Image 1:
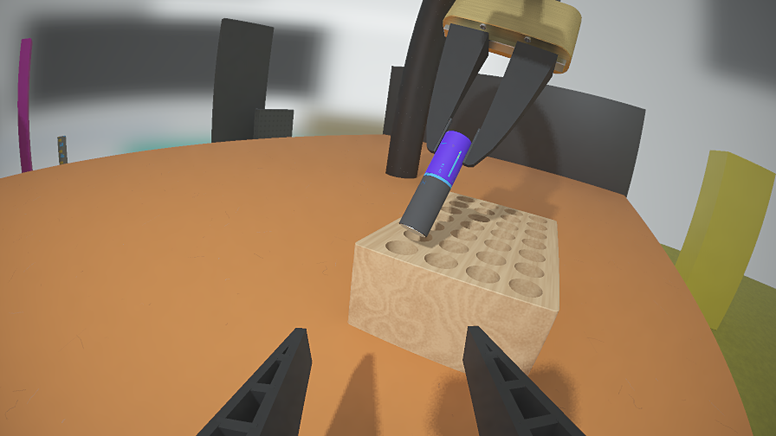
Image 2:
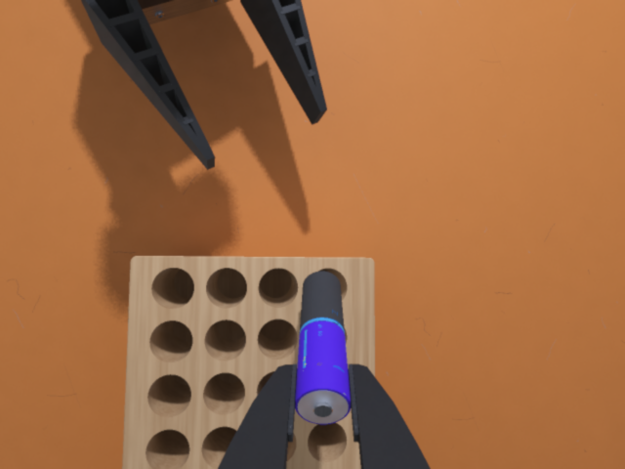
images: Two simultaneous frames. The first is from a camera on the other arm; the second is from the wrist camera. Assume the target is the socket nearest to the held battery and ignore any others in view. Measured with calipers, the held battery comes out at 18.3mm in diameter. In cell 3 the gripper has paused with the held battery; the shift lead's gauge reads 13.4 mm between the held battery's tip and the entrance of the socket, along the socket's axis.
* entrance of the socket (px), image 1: x=401, y=247
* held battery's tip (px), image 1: x=412, y=230
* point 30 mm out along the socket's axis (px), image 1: x=409, y=200
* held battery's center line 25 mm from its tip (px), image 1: x=431, y=193
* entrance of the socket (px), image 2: x=328, y=287
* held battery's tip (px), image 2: x=321, y=286
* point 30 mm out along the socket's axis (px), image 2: x=340, y=293
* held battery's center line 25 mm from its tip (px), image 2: x=321, y=322
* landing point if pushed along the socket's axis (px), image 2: x=317, y=284
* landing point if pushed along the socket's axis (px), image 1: x=408, y=251
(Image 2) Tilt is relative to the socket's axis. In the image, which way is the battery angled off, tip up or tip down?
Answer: Tip up
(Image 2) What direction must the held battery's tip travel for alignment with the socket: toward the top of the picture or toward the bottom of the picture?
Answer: down
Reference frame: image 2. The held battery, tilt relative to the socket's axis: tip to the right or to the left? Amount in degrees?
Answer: right, 7 degrees
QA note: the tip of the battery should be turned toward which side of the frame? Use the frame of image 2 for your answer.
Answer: Left
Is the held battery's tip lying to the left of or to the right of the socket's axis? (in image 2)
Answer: left
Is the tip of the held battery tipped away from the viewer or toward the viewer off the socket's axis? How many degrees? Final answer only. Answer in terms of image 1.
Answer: toward, 29 degrees
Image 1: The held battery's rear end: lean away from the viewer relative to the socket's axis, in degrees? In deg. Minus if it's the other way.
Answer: 29
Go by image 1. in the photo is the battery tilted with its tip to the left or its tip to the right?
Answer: left
